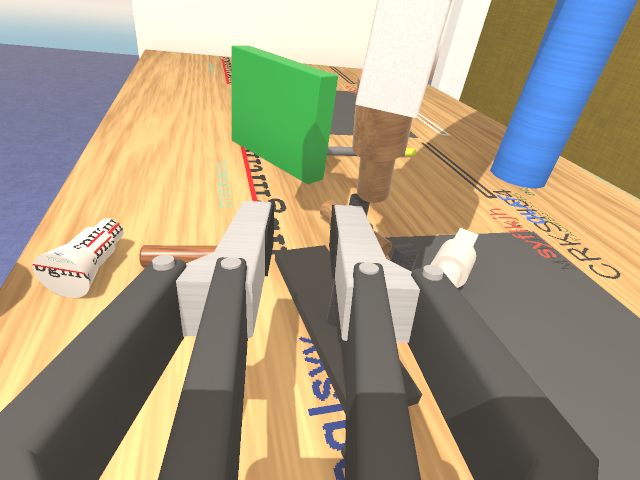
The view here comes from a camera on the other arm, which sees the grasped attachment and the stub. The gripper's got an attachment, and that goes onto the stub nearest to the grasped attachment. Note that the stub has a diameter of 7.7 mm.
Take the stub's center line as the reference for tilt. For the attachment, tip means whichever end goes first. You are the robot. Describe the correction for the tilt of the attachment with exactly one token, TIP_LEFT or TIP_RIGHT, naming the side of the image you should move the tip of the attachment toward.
TIP_LEFT
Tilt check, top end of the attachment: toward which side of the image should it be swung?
Right
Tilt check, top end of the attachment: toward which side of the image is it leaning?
Left
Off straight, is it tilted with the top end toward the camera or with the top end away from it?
Top toward
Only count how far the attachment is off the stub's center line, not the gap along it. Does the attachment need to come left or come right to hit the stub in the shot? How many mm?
Left, 4.1 mm
